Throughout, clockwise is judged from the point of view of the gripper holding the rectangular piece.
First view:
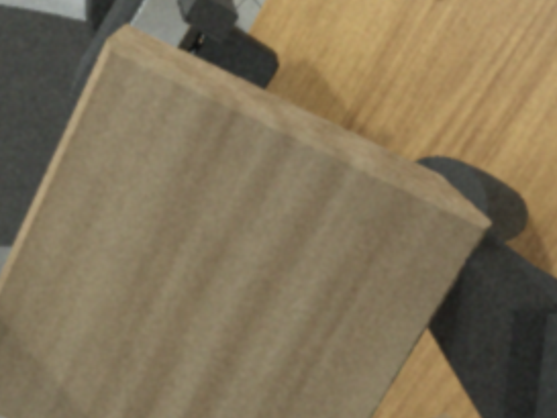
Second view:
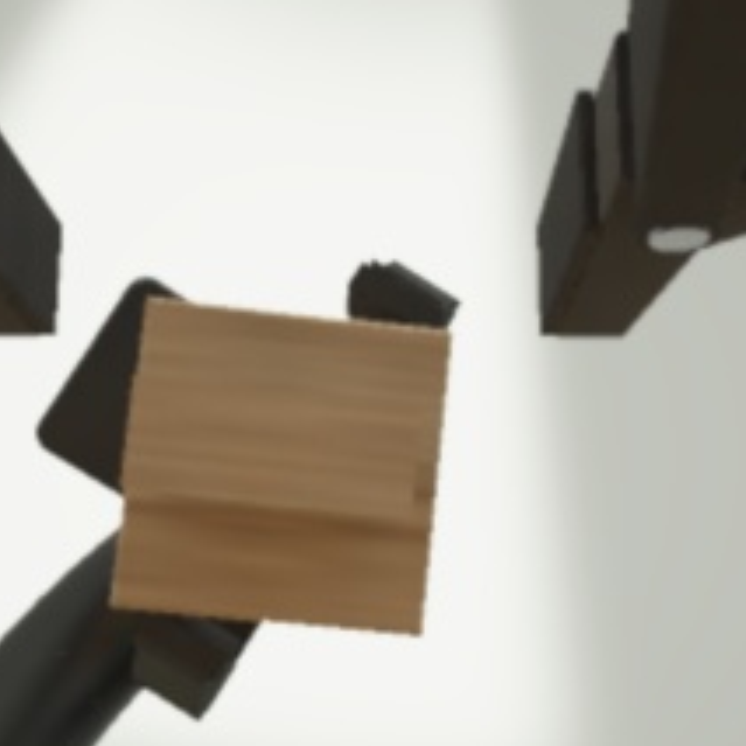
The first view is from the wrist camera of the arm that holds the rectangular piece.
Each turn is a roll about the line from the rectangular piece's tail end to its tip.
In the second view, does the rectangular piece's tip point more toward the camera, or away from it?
toward

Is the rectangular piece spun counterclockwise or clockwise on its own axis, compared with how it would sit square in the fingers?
clockwise

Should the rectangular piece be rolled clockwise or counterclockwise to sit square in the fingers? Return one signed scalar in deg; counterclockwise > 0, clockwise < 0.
26
